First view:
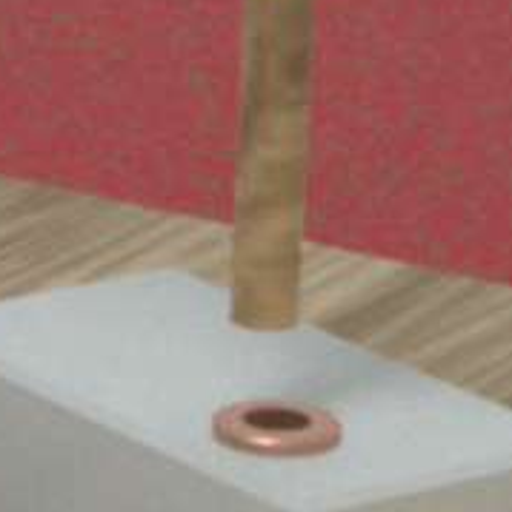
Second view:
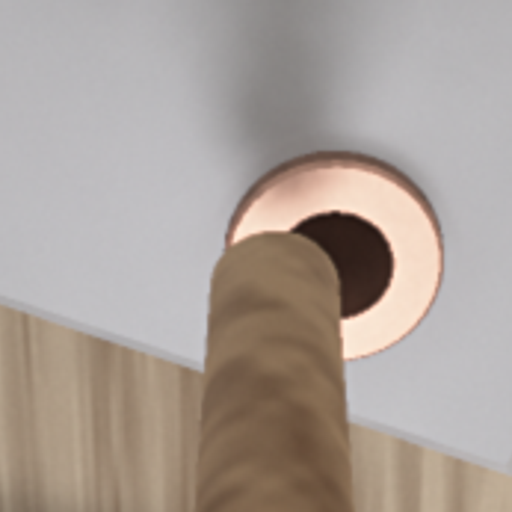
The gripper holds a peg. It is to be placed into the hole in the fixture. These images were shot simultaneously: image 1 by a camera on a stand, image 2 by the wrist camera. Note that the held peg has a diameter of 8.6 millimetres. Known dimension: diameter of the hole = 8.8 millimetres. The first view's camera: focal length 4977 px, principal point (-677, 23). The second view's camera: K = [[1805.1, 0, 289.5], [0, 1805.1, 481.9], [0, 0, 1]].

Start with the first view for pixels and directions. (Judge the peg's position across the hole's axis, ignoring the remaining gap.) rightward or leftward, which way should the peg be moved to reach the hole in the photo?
rightward
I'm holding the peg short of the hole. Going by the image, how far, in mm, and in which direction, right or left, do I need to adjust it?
2.2 mm, right
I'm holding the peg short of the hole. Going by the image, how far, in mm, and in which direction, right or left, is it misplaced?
2.2 mm, left
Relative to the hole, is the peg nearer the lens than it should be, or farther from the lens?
Farther
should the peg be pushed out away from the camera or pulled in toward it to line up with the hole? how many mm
pulled in toward the camera, 5.2 mm
